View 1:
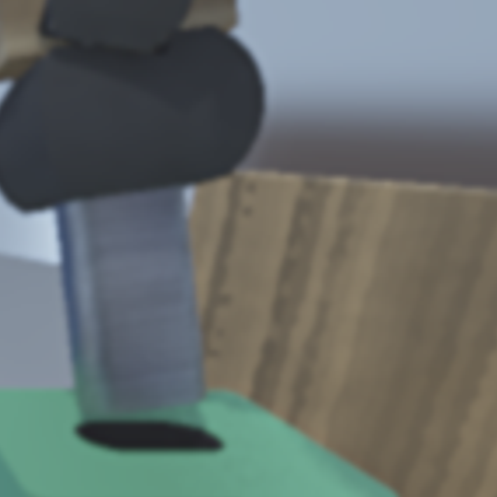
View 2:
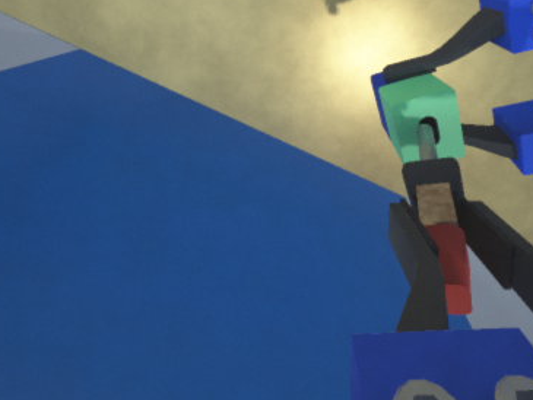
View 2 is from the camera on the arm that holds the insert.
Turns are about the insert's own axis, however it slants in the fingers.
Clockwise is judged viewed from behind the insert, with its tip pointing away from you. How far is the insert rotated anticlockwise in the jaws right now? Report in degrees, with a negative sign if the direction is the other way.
20
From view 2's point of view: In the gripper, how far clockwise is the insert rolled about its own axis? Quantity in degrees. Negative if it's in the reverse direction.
-20
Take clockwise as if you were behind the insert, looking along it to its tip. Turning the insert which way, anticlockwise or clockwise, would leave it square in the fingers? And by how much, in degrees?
20° clockwise
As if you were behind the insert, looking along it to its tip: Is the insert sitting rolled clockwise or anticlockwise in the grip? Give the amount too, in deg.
20° anticlockwise
